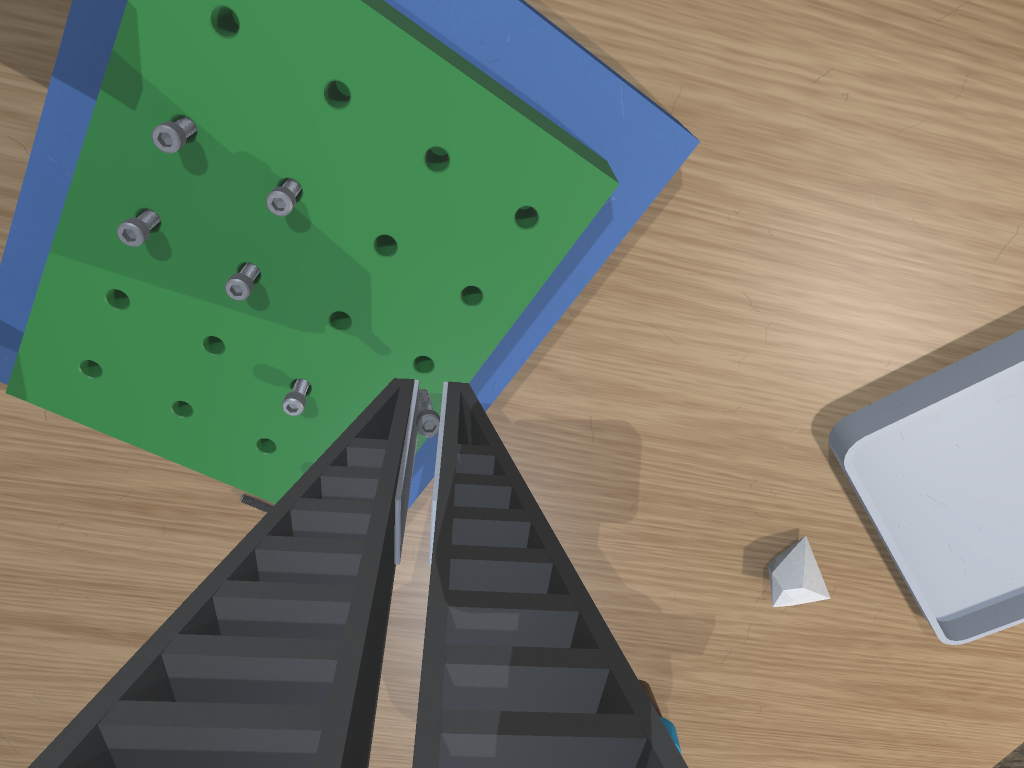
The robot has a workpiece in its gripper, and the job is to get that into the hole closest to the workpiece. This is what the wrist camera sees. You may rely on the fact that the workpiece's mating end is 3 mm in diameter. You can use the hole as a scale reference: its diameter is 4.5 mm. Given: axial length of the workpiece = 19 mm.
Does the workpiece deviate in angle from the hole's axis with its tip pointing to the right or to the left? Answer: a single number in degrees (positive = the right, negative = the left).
-6
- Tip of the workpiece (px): (422, 395)
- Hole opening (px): (423, 365)
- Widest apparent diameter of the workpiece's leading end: 14 px
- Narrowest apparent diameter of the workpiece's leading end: 13 px
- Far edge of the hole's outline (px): (422, 373)
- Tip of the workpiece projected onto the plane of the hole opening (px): (425, 371)
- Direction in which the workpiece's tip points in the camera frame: [-0.19, -0.28, 0.94]
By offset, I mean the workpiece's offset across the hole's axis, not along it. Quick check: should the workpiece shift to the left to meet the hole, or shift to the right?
It should shift to the left.
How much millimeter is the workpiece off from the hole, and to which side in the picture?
0.8 mm to the right
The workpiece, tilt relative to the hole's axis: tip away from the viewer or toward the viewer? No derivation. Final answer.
Away
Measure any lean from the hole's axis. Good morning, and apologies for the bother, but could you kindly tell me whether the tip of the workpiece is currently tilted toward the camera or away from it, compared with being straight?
Away
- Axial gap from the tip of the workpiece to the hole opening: 9.4 mm
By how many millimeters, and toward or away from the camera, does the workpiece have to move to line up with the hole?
1.6 mm toward the camera.
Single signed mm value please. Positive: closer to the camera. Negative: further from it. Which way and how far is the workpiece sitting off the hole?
-1.6
